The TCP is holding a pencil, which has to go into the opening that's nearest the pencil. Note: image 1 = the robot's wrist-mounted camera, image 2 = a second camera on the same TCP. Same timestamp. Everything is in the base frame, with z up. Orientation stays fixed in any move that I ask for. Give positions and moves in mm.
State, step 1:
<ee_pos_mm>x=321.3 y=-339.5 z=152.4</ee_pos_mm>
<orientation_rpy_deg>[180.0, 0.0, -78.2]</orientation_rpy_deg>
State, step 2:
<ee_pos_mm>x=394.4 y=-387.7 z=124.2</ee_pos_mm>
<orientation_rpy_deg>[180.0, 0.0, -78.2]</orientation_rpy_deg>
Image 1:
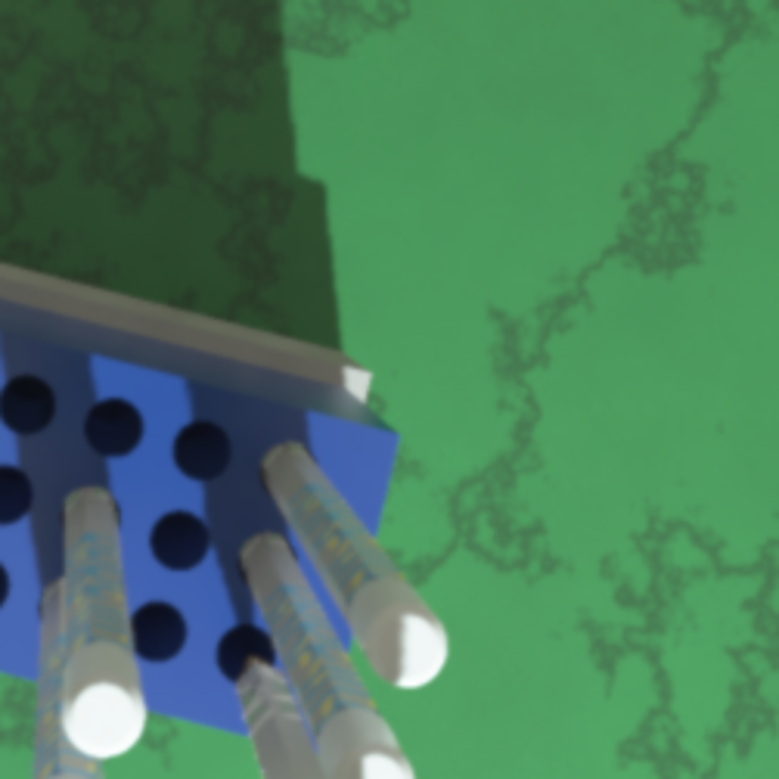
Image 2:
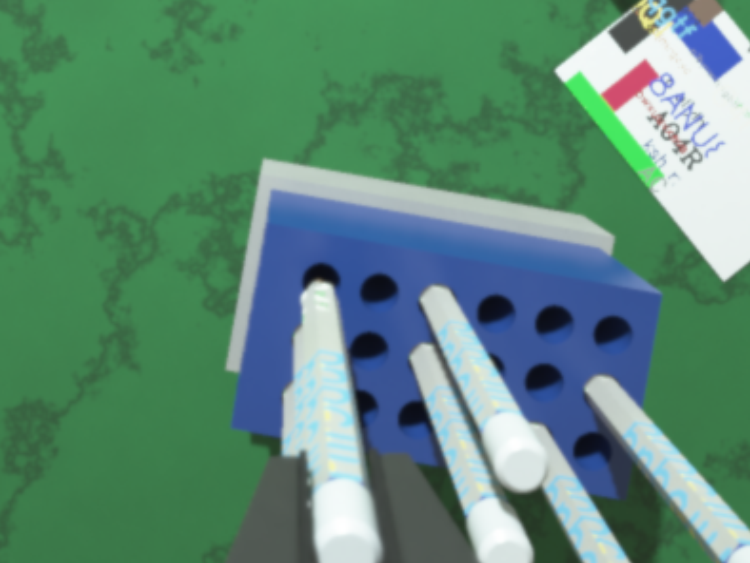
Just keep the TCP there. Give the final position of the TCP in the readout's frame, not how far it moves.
x=394.4 y=-387.7 z=124.2
